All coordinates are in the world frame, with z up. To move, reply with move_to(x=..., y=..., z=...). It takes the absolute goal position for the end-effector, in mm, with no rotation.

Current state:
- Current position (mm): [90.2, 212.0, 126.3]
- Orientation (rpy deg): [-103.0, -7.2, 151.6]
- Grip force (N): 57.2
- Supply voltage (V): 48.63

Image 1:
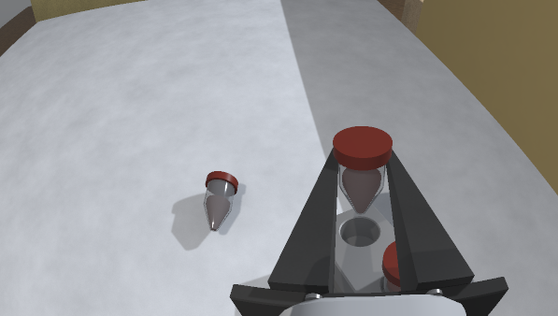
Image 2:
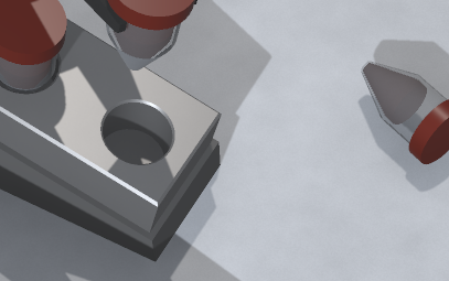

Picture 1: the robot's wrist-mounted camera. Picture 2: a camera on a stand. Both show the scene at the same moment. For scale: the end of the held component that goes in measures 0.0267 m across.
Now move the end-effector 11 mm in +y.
move_to(x=90.2, y=223.0, z=126.3)
